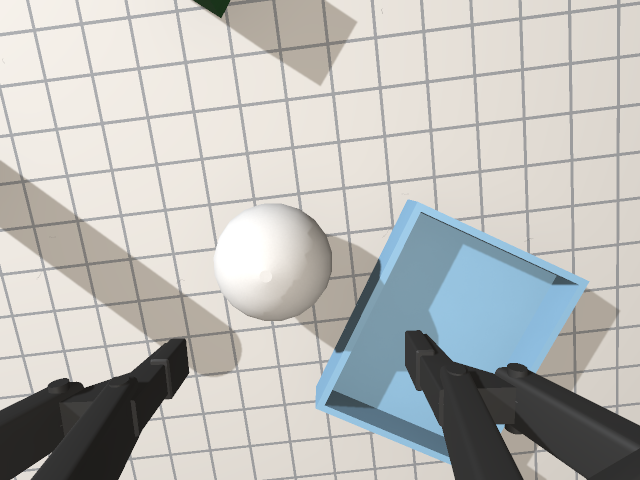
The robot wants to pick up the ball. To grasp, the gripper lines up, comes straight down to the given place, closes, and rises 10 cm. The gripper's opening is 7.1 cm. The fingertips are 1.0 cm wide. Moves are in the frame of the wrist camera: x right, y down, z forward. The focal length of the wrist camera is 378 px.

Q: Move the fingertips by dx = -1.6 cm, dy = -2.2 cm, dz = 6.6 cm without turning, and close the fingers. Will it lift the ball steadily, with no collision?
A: Yes.

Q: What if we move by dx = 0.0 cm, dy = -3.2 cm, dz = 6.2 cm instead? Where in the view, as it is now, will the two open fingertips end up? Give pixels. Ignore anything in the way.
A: (232, 251) and (376, 246)

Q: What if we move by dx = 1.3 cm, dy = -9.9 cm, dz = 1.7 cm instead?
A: (238, 76) and (429, 69)

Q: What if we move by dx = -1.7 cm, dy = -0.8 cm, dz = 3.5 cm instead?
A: (176, 311) and (344, 305)
